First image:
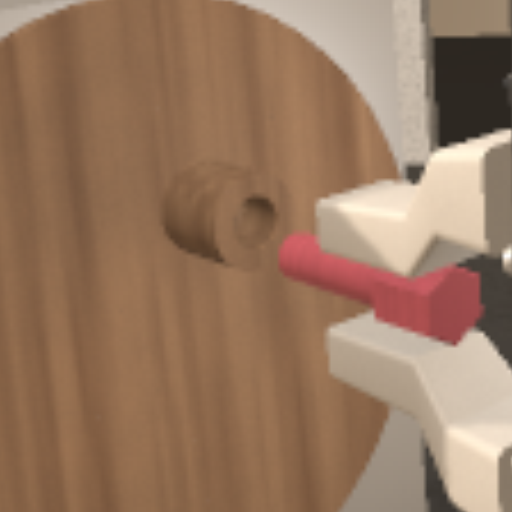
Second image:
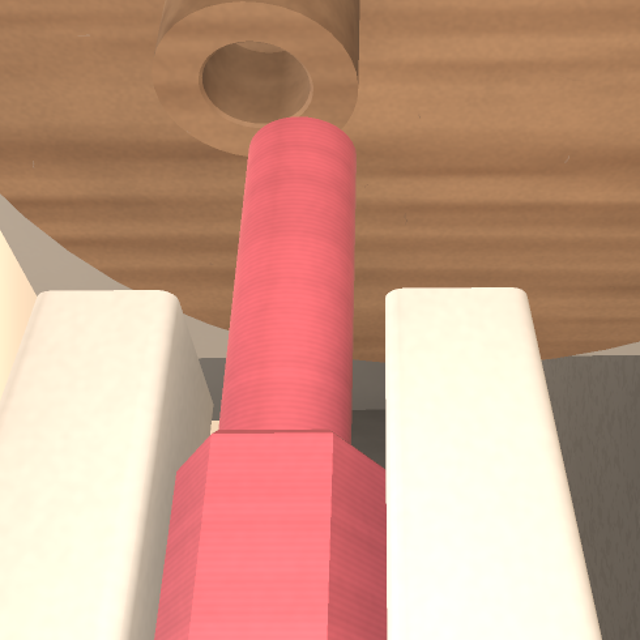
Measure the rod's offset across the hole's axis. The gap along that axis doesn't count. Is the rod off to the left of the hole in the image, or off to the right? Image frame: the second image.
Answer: It's off to the right.
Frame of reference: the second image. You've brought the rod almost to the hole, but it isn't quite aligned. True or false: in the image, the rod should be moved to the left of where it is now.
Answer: True
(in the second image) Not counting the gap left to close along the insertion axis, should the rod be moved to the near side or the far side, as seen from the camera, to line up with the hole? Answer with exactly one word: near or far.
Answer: far
